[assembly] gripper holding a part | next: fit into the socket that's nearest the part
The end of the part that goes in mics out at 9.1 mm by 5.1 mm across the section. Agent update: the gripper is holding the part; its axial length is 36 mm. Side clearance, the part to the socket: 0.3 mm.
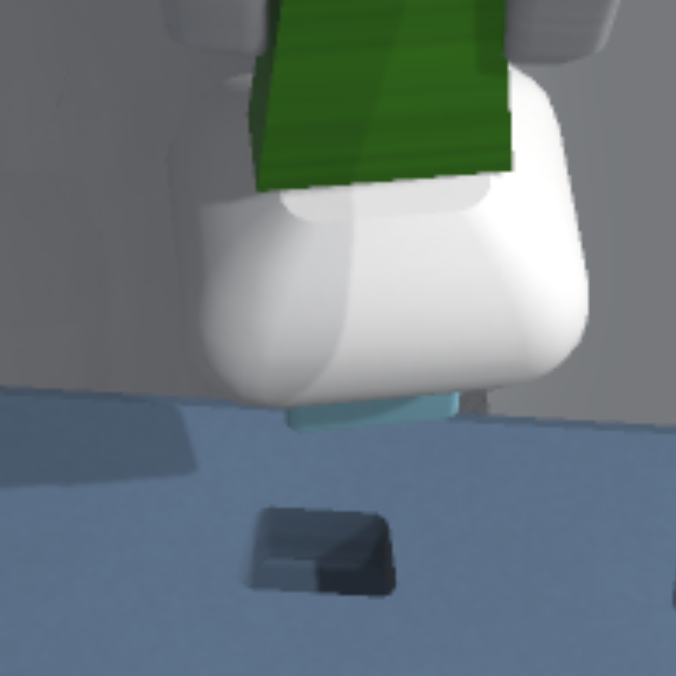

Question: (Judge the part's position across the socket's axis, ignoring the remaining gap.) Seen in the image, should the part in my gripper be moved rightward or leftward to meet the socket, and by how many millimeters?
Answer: Leftward, 2.5 mm
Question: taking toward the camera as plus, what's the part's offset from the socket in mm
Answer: +0.9 mm
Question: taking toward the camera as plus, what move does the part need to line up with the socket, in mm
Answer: -0.9 mm
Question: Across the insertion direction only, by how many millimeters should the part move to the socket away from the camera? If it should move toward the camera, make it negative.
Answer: +0.9 mm
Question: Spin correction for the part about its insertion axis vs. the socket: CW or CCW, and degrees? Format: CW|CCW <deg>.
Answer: CW 10
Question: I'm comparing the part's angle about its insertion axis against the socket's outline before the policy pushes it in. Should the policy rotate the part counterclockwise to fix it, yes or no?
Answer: No.
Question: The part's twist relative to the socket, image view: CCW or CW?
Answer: CCW
